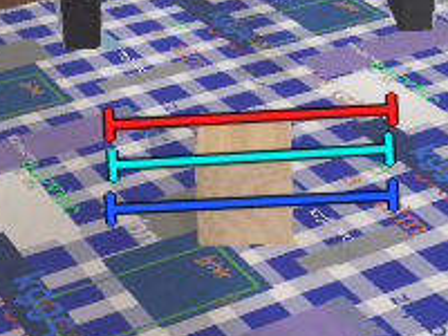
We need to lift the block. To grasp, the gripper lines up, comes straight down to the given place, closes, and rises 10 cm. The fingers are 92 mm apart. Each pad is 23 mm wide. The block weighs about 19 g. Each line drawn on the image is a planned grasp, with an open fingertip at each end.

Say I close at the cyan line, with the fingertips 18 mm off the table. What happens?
It's held firmly, and lifts cleanly.
